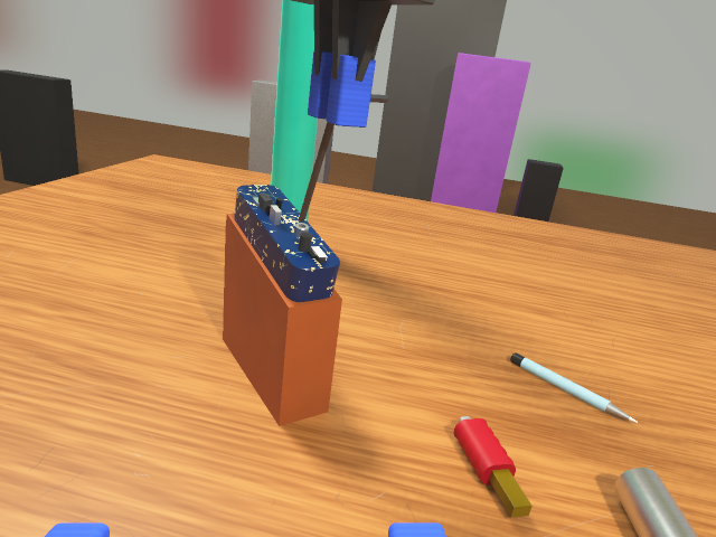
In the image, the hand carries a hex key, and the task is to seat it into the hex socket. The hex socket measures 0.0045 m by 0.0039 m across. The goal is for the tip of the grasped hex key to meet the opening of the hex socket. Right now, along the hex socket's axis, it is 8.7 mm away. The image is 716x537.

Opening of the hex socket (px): [302, 225]
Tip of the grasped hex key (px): [301, 220]
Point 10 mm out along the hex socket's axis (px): [305, 209]
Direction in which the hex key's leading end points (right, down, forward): [-0.30, 0.69, 0.66]
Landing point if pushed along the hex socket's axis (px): [298, 234]
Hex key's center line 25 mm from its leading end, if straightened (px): [309, 175]
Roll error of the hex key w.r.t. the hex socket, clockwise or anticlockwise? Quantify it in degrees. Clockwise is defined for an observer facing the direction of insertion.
Unclear from this view: probably between 49.0 degrees clockwise and 20.0 degrees anticlockwise. A closer look or another angle would help.
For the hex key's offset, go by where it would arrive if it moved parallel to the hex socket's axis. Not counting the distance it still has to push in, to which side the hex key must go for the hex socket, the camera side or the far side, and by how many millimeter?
To the far side, 10.7 mm.
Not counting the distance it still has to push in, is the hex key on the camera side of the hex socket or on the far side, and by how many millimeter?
On the camera side, 10.7 mm.
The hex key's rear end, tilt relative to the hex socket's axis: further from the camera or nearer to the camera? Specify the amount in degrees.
10.9 degrees nearer
